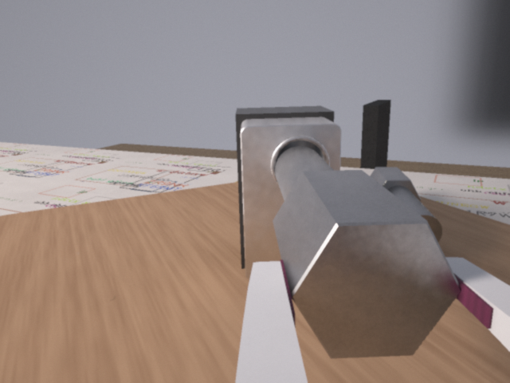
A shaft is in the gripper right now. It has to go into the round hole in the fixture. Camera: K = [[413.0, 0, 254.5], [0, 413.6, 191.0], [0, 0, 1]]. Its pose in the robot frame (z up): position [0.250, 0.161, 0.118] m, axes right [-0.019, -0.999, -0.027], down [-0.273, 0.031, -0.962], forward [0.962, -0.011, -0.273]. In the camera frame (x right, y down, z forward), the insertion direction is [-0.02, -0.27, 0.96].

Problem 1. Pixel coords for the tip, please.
[299, 170]
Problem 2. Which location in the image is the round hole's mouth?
[300, 165]
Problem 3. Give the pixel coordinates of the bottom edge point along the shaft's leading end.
[298, 193]
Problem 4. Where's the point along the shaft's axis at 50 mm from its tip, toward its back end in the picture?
[317, 199]
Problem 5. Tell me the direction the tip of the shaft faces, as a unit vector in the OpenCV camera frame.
[-0.04, -0.27, 0.96]
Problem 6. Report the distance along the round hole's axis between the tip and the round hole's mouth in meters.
Unclear from nearly end-on: about 0.0000 to 0.0110 m. A side view would settle it.
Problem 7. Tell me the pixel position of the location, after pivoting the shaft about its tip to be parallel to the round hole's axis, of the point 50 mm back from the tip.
[315, 199]
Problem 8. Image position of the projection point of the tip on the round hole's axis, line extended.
[301, 166]
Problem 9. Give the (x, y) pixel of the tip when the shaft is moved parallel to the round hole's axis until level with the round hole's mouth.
[298, 169]
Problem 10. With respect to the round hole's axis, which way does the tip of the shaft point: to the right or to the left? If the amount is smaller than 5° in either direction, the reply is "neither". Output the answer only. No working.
neither
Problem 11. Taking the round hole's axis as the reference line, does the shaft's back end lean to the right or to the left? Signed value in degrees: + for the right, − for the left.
+1
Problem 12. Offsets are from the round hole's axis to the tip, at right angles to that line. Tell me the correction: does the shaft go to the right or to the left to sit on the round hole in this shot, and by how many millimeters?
To the right, 0.8 millimeters
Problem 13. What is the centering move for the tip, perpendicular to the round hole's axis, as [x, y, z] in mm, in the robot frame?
[0.0, -0.9, 1.8]
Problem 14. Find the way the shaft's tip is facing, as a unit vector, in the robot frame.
[1.00, 0.02, 0.00]
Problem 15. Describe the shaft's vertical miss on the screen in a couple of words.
Too far down
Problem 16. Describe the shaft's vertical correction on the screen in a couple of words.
Move it up
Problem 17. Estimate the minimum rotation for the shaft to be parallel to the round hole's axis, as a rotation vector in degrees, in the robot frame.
[0, 0, -1]
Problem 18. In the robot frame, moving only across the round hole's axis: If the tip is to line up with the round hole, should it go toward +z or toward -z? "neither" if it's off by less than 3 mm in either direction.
neither
